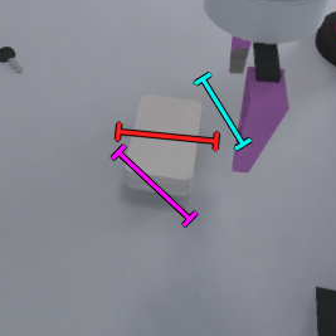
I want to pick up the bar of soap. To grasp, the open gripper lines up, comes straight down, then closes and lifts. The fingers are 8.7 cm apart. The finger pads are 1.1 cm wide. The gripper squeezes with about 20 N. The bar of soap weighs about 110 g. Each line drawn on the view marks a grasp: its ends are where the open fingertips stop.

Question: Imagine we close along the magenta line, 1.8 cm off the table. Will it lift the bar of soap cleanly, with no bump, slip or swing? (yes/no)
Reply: no
